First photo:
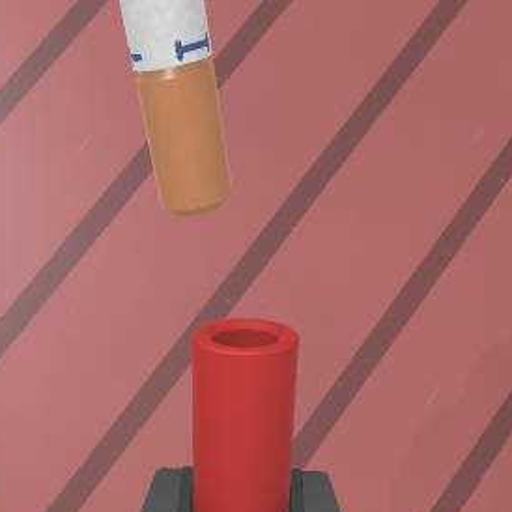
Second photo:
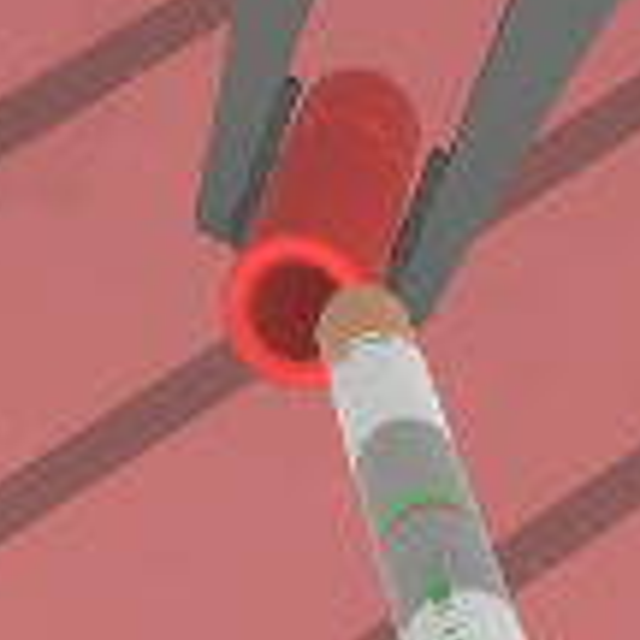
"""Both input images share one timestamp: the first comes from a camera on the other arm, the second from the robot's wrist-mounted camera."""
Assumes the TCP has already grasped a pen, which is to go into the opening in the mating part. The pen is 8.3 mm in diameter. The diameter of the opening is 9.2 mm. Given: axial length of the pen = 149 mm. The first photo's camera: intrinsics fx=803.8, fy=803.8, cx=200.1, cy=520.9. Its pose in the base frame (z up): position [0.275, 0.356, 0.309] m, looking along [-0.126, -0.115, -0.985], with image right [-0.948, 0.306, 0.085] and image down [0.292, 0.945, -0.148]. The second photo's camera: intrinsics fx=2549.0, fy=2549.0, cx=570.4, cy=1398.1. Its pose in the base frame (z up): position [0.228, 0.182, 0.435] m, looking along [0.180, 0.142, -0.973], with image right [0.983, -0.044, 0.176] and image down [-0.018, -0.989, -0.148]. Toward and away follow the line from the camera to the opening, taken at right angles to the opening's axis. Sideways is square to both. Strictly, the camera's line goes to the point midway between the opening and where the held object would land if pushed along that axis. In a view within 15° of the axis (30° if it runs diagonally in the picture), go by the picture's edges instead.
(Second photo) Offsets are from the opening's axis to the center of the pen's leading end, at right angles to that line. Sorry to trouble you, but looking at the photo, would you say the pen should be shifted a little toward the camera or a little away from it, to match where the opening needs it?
away

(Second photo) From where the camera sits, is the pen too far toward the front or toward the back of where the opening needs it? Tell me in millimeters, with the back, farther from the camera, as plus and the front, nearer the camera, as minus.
-6.9 mm

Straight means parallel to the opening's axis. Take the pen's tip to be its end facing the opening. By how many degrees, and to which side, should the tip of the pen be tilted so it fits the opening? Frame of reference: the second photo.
10° to the right

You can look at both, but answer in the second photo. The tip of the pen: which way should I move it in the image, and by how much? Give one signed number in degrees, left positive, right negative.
-10°

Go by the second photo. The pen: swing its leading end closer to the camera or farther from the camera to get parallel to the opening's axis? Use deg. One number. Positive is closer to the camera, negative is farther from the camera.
5

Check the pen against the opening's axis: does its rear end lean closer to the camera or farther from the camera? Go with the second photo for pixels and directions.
closer

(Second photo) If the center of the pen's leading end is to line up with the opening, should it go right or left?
left

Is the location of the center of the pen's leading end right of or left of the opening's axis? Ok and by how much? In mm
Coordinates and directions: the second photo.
right, 6.2 mm
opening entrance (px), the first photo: (245, 333)
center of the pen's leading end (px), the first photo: (198, 207)
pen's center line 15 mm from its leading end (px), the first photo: (172, 60)
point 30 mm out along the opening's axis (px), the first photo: (251, 77)
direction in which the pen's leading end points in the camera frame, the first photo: [0.18, 0.80, 0.58]
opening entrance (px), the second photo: (296, 314)
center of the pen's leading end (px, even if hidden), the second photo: (362, 329)
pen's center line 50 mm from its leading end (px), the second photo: (428, 538)
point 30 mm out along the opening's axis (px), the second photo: (257, 426)
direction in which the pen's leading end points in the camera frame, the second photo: [-0.16, -0.63, 0.76]
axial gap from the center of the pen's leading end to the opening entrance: 17.2 mm
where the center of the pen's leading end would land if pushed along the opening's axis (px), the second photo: (379, 270)
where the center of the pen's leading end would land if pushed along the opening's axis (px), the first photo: (199, 351)

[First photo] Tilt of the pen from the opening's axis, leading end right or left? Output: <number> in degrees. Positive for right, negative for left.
10

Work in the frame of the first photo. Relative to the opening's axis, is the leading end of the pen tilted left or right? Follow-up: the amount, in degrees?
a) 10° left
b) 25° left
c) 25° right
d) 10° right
d
